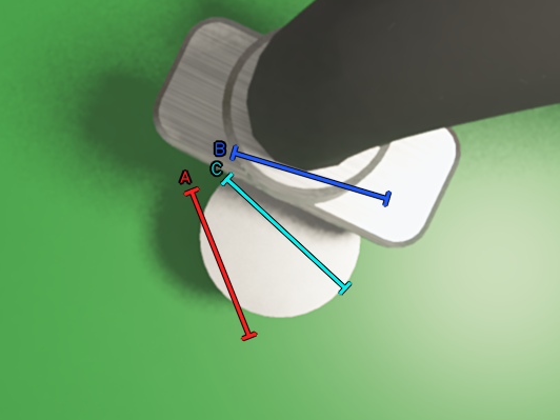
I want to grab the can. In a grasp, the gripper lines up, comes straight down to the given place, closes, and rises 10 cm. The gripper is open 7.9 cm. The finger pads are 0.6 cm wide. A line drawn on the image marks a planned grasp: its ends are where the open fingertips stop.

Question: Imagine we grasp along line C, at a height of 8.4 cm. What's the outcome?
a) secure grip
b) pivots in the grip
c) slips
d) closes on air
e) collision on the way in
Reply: a
